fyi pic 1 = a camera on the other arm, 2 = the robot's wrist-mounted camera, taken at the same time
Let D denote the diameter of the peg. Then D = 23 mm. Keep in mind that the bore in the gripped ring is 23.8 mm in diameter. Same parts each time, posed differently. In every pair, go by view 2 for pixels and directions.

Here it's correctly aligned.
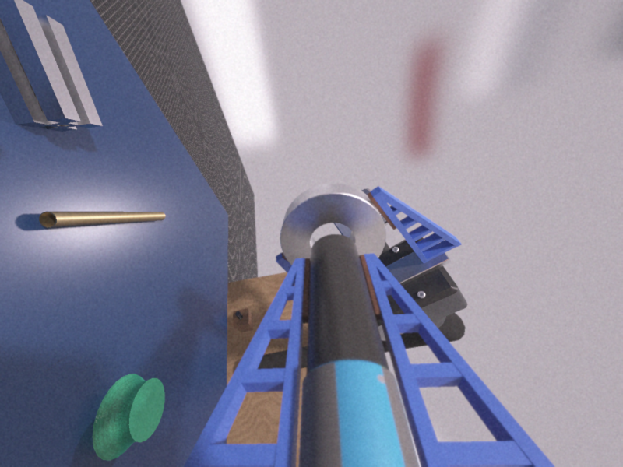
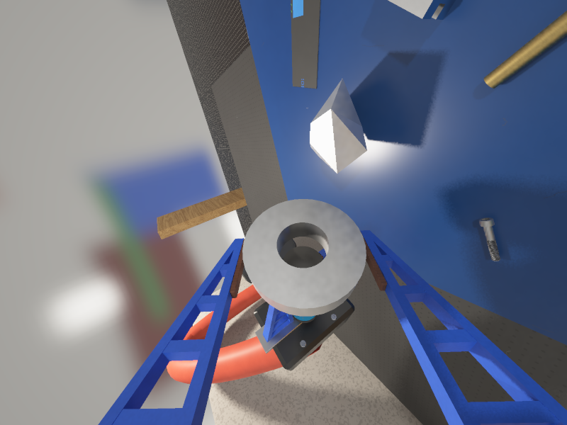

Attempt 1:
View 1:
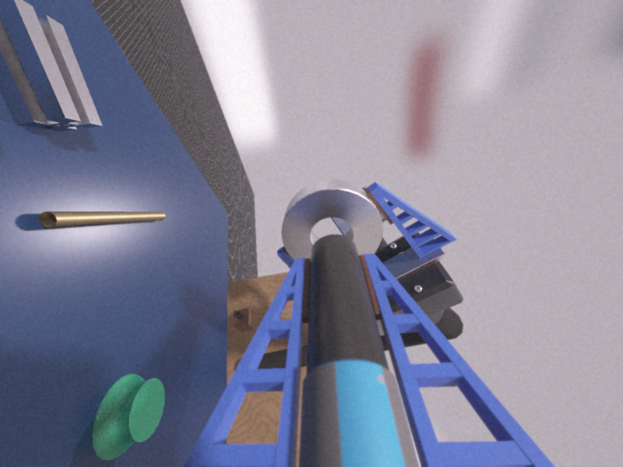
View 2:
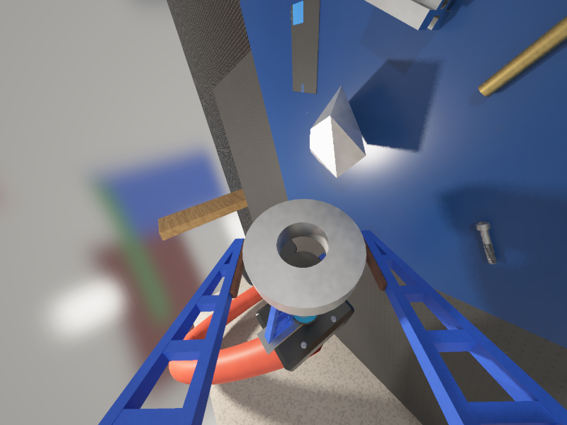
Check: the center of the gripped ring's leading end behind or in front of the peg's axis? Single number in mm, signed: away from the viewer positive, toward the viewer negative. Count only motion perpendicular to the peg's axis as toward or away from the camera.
0.0
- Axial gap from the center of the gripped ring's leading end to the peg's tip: 15.7 mm
